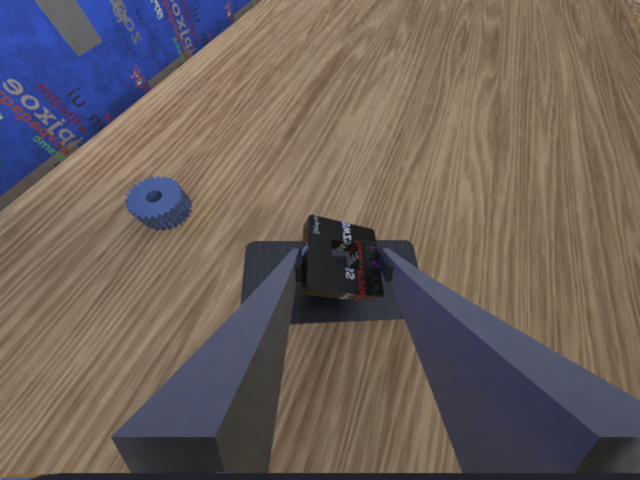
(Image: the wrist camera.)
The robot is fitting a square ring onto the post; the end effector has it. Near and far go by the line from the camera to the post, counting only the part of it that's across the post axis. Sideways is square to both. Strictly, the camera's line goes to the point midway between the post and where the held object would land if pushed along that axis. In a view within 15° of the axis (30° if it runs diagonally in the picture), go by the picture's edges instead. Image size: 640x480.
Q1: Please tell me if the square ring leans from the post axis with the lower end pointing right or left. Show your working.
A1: Lower end at (337, 261)
10 mm back along its center line: (347, 252)
If it were straight, that would be at (341, 254)
The difference has a component of 5.2 px right
At about 2.24 px/mm, that's 5.2 / 2.24 = 2.3 mm
Its rear end leans asin(2.3 / 10) = 13° that way, so its lower end points left
So: Left
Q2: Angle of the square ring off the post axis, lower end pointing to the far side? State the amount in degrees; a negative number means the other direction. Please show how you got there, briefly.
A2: Lower end at (337, 261)
10 mm back along its center line: (347, 252)
If it were straight, that would be at (341, 254)
The difference has a component of 4.1 px to the far side
At about 2.02 px/mm, that's 4.1 / 2.02 = 2.0 mm
Its rear end leans asin(2.0 / 10) = 12° that way, so its lower end points to the near side
So: -12
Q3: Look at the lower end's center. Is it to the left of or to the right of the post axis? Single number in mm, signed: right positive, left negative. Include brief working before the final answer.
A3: Lower end at (337, 261), post at (335, 266)
Gap along the axis ≈ 7.0 mm
Pushed straight on, it lands at (335, 266)
Its miss has a component of 0.1 px right
Scale that way ≈ 1.95 px/mm
Offset = 0.1 / 1.95 = 0.1 mm
So: 0.1
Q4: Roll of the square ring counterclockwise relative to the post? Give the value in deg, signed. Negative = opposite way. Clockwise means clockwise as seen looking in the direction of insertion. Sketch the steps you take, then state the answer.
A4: Across its lower end, its midline runs from (301, 255) to (369, 267)
Matched to the post, that would run from (301, 258) to (369, 265)
So it's rolled about 4° clockwise
So: -4
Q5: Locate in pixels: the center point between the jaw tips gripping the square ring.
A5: (340, 254)
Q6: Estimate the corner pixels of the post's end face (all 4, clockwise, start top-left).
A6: (326, 258), (343, 258), (344, 274), (327, 274)
